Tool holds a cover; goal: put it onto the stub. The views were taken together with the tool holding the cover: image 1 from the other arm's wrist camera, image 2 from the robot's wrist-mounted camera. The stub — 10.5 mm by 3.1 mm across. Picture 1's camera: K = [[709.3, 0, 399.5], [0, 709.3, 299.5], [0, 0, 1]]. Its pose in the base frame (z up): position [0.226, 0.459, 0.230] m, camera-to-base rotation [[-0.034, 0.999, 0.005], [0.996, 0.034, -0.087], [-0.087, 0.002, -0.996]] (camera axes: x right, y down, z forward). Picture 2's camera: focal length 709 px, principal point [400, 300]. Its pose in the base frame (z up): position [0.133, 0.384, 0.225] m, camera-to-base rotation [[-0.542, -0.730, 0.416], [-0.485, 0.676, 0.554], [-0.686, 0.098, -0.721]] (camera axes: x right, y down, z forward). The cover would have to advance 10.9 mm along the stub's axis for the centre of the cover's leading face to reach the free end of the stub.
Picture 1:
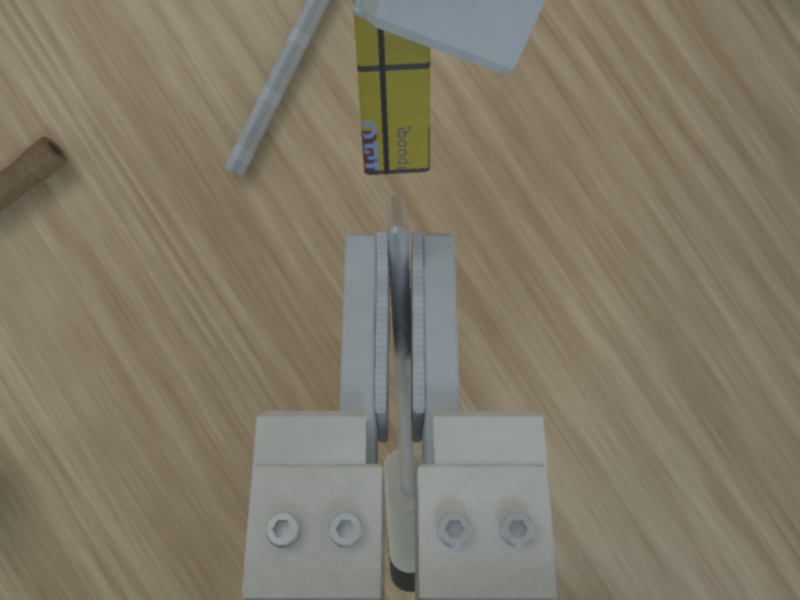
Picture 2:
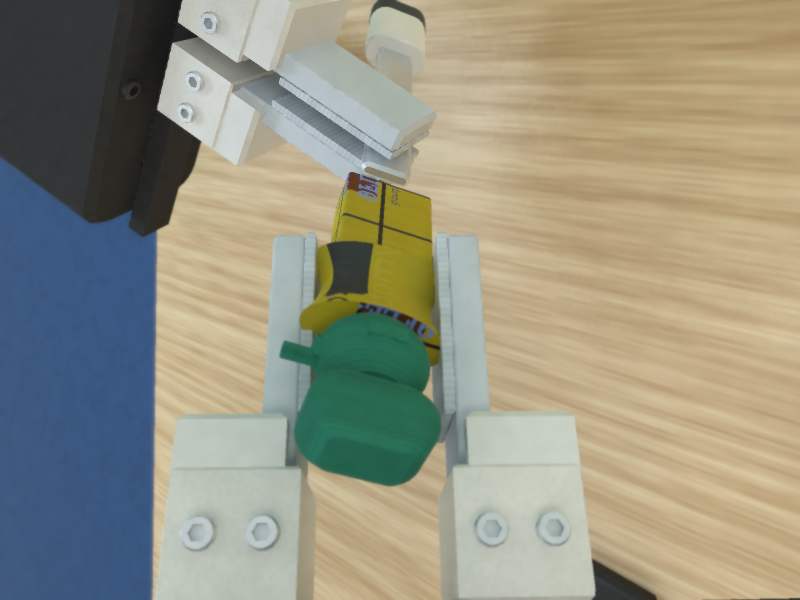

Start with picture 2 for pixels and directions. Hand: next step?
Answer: It's lined up and straight, so slide it straight on.
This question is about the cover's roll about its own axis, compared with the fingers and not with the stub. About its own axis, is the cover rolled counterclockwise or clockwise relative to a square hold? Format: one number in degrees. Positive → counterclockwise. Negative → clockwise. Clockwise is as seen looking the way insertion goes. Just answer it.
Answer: -19
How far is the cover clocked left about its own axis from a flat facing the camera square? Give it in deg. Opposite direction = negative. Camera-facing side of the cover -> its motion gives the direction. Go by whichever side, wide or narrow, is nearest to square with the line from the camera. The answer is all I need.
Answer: -16
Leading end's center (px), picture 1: [394, 146]
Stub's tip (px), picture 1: [396, 210]
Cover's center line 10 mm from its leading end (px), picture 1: [391, 80]
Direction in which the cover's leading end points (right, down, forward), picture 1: [0.03, 0.77, 0.64]
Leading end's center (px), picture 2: [383, 203]
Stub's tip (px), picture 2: [385, 175]
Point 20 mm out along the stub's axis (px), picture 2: [381, 229]
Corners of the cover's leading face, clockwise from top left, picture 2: [349, 169], [432, 197], [414, 234], [335, 209]
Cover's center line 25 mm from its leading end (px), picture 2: [377, 283]
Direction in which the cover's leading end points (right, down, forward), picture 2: [0.02, -0.63, 0.78]
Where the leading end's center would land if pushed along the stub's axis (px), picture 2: [385, 175]
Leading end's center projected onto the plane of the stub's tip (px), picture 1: [396, 210]
